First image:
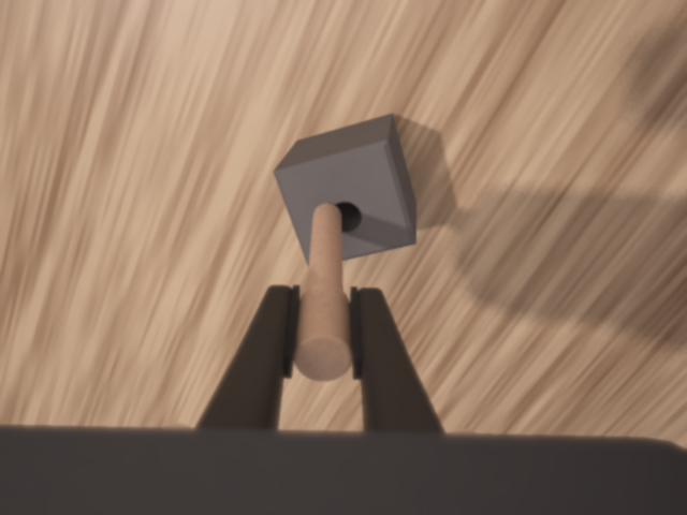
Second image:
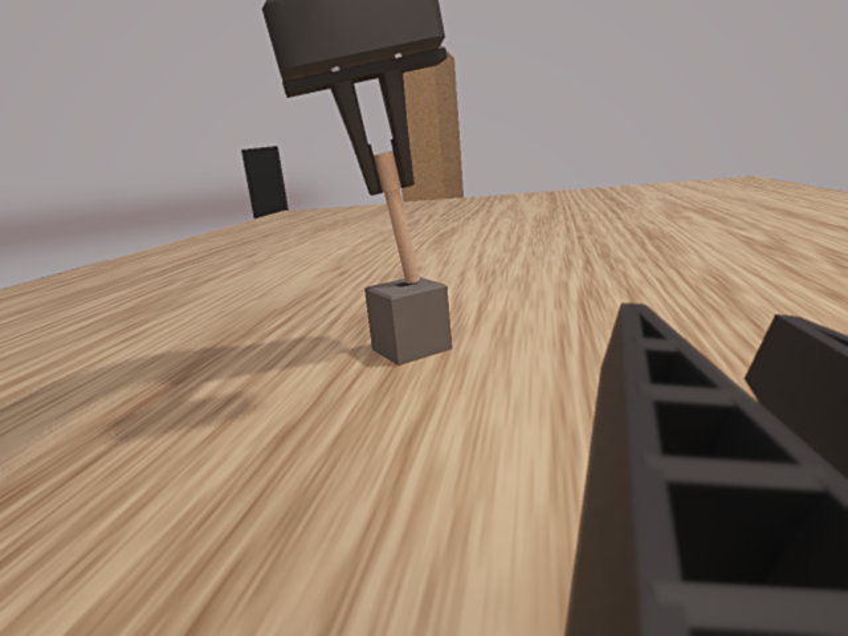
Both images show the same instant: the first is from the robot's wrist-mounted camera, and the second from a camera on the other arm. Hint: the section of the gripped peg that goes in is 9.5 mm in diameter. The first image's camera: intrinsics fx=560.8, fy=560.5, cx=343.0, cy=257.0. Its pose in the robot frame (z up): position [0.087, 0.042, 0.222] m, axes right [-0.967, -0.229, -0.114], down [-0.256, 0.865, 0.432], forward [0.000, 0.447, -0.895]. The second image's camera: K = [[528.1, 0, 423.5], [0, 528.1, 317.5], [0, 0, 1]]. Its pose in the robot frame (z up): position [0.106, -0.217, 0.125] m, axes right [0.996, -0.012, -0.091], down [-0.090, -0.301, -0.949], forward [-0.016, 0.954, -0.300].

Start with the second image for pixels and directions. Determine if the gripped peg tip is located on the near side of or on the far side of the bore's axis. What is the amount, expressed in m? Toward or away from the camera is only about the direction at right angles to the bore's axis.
0.0004 m to the far side
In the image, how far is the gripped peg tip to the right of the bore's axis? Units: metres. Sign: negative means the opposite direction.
0.0061
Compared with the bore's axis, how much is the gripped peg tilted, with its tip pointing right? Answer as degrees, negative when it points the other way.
7
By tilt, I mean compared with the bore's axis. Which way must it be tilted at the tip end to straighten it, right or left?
left
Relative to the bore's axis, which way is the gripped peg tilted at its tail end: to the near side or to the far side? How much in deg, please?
1° to the near side
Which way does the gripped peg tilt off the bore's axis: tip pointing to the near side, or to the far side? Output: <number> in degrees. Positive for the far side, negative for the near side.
1
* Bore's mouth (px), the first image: (345, 217)
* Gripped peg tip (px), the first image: (327, 216)
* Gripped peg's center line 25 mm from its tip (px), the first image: (326, 247)
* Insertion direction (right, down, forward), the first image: [0.11, -0.43, 0.89]
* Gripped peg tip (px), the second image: (412, 280)
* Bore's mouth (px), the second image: (403, 284)
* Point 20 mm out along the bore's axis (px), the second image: (400, 253)
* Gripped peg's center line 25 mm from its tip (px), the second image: (404, 243)
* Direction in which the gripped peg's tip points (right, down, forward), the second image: [0.22, 0.92, 0.32]
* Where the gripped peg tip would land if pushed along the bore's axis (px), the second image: (413, 283)
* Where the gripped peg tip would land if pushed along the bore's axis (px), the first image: (327, 214)
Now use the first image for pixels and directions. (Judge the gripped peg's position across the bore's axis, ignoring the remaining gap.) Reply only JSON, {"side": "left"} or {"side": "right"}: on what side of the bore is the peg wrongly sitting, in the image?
{"side": "left"}
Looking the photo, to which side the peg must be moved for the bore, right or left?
Right
